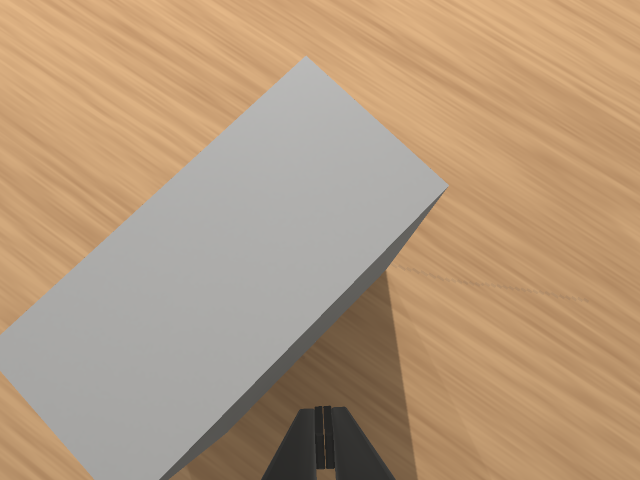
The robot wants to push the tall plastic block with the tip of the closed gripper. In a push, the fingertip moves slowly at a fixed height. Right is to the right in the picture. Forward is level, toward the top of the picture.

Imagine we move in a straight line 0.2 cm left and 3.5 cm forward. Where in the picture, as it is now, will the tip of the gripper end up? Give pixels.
[317, 290]

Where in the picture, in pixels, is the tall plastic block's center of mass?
[255, 296]

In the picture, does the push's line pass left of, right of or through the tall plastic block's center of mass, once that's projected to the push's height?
Right of it

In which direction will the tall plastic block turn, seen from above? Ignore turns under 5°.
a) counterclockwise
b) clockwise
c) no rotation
a
